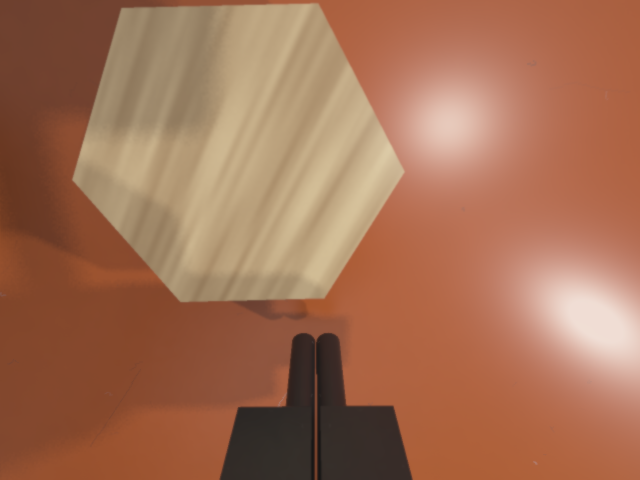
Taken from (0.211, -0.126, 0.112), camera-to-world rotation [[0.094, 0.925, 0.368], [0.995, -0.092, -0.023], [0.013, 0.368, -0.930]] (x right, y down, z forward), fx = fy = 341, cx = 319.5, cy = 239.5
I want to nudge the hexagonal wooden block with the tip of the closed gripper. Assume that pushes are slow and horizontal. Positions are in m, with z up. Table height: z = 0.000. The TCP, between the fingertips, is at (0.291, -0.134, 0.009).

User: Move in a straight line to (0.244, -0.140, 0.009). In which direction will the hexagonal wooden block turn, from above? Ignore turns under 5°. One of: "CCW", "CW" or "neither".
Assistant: neither

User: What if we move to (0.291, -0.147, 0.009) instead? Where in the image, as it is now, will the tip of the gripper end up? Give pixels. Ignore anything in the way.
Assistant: (280, 344)

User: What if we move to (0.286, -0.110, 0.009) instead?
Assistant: (380, 324)
